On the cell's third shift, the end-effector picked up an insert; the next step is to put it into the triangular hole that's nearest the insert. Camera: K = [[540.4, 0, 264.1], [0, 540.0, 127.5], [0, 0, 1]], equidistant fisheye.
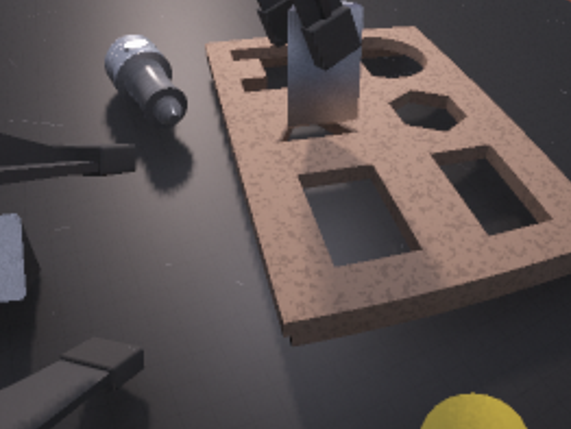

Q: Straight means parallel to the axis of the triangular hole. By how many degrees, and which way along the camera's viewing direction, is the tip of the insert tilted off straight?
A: 9° toward the camera

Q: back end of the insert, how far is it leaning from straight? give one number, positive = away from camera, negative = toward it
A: +9°

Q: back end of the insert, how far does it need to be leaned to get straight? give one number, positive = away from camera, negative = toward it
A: -9°

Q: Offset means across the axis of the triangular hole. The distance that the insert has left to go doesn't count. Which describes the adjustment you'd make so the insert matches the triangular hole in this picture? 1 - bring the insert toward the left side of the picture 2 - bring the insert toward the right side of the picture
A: 1

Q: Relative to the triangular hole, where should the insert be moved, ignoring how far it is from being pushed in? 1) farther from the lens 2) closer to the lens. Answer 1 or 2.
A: 1
